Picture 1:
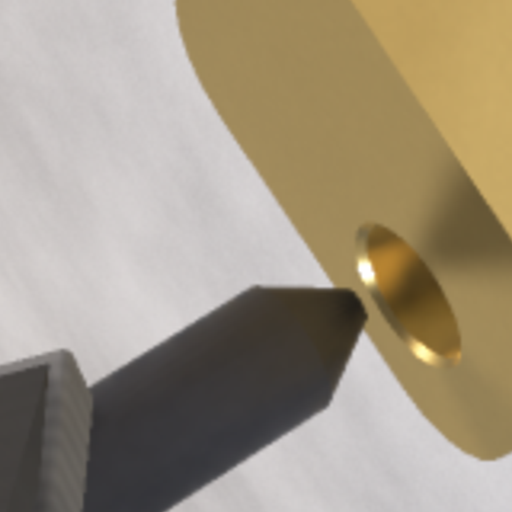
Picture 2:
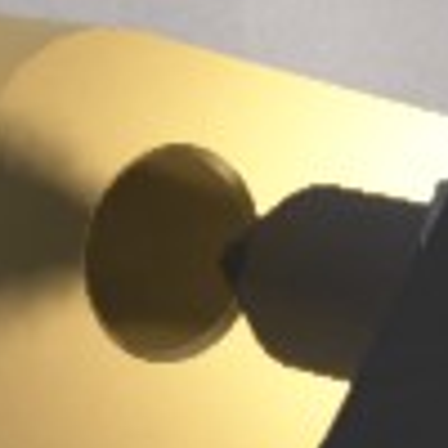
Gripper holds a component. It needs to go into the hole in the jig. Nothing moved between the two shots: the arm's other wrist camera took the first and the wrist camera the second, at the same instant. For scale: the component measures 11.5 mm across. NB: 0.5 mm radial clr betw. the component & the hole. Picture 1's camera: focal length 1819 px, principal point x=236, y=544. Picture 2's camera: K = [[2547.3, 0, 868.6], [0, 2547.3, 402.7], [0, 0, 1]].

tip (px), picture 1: x=355, y=305
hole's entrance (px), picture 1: x=407, y=296
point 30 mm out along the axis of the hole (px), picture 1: x=106, y=494
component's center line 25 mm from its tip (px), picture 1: x=102, y=465
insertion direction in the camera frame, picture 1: [0.80, -0.55, 0.23]
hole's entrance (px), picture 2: x=175, y=254
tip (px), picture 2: x=240, y=260
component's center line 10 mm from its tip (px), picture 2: x=352, y=285
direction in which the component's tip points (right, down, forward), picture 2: [-0.81, -0.18, 0.56]
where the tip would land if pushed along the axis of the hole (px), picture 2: x=198, y=251
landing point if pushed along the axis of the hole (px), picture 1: x=393, y=280
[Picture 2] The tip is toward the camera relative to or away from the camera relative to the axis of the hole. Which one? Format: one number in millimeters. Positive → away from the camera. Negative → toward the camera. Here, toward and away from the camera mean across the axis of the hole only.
2
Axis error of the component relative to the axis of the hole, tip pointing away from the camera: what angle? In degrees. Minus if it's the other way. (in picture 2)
-0.7
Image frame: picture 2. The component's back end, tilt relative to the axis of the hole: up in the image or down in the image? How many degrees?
down, 0.6°
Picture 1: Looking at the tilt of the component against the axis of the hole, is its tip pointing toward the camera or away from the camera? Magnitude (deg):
away, 0.6°
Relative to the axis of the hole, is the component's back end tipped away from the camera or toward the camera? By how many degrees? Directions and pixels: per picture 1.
toward, 0.6°
